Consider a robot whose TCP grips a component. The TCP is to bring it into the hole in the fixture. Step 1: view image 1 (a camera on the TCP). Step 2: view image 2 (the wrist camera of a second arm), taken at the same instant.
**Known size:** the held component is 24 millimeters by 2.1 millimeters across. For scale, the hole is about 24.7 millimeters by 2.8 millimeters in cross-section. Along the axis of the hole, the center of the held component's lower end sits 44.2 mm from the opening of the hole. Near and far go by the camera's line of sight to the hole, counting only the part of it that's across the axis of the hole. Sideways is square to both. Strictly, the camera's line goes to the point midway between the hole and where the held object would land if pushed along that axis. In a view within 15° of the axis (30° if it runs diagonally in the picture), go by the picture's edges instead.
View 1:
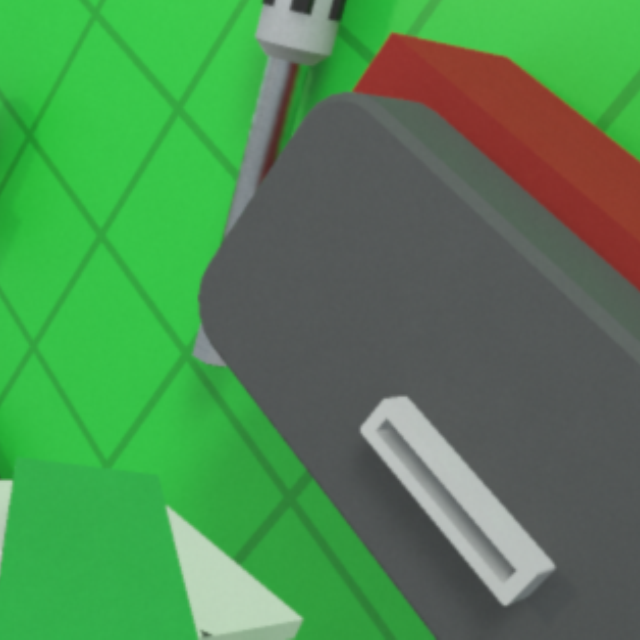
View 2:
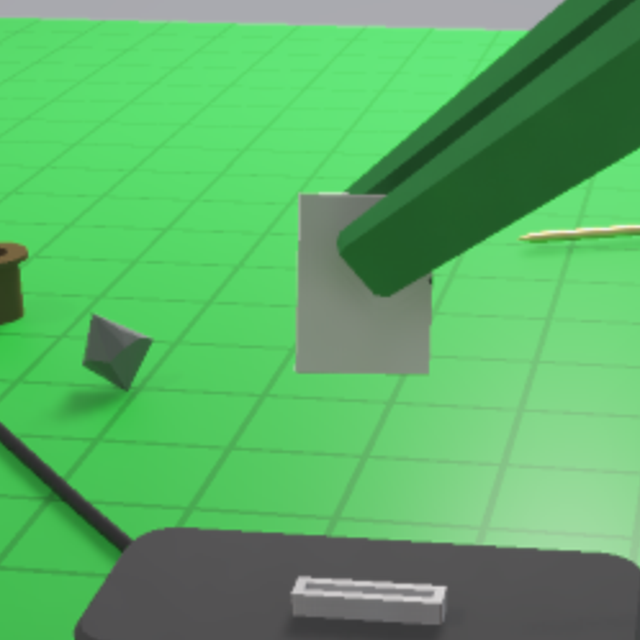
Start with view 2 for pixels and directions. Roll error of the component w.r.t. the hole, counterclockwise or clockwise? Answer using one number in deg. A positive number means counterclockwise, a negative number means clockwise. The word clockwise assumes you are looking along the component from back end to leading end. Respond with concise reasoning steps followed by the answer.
Across its leading end, its midline runs from [295, 372] to [428, 373]
Matched to the hole, that would run from [296, 369] to [428, 377]
So it's rolled about 17° counterclockwise
=> 17

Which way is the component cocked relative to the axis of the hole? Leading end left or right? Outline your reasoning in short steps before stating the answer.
Leading end at [362, 373]
30 mm back along its center line: [367, 206]
If it were straight, that would be at [358, 212]
The difference has a component of 9.4 px right
At about 5.74 px/mm, that's 9.4 / 5.74 = 1.6 mm
Its back end leans asin(1.6 / 30) = 3° that way, so its leading end points left
=> Left

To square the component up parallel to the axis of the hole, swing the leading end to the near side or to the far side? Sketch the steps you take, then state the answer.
If it were straight, the component would be seen about 68° from end-on
It's seen about 80° from end-on
Its back end leans 80 - 68 = 12° to the far side, so its leading end points to the near side
=> Far side
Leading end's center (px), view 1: [211, 554]
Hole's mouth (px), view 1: [442, 497]
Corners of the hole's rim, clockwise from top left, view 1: [386, 417], [516, 570], [503, 584], [375, 431]
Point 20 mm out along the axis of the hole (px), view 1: [350, 521]
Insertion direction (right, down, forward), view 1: [0.76, 0.05, 0.64]
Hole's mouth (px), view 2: [369, 590]
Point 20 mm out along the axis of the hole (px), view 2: [366, 494]
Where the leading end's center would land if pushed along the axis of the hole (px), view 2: [367, 589]
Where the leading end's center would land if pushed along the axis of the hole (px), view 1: [441, 494]
